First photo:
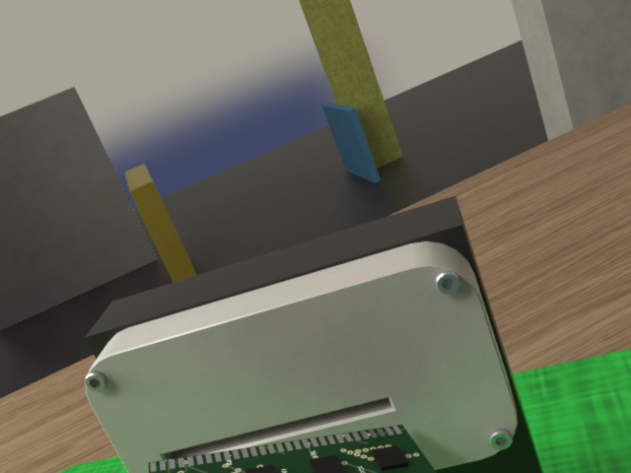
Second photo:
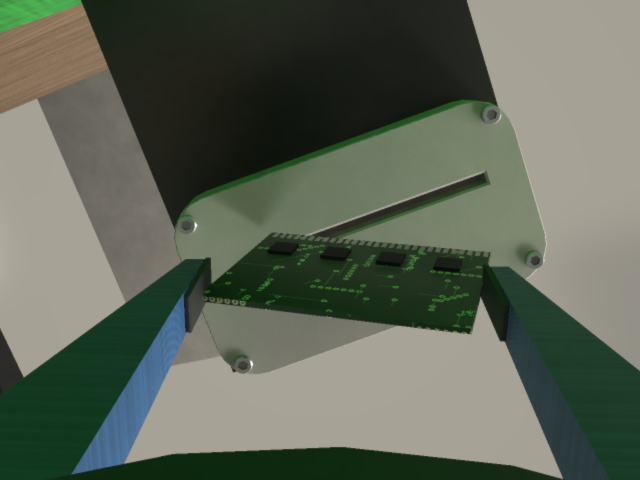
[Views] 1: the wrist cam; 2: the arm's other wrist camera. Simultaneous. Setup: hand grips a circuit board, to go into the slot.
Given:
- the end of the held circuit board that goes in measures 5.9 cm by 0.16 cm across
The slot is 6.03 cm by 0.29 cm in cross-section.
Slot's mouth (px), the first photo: (273, 433)
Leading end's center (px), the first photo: (280, 445)
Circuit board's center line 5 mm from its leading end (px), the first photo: (285, 457)
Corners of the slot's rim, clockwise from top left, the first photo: (163, 455), (388, 399), (392, 409), (167, 464)
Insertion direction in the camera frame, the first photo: [0.10, -0.38, 0.92]
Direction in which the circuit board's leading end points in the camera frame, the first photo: [-0.25, -0.26, 0.93]
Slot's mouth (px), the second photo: (384, 214)
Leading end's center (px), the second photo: (376, 244)
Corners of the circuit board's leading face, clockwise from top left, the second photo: (275, 232), (486, 251), (486, 257), (275, 237)
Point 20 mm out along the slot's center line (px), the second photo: (395, 228)
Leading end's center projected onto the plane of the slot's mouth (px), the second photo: (371, 235)
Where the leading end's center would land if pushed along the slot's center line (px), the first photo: (287, 414)
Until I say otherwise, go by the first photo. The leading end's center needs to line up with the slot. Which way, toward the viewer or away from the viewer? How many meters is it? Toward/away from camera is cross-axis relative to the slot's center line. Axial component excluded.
0.0066 m away
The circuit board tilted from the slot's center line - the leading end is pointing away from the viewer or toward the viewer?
Away
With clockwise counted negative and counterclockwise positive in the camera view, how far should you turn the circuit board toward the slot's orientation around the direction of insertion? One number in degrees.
+20°
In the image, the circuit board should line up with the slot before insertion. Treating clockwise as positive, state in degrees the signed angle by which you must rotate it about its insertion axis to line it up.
-20°
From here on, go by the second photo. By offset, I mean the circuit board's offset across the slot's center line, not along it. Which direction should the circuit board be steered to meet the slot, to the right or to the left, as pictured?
It should be steered to the right.
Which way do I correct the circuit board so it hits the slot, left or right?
right
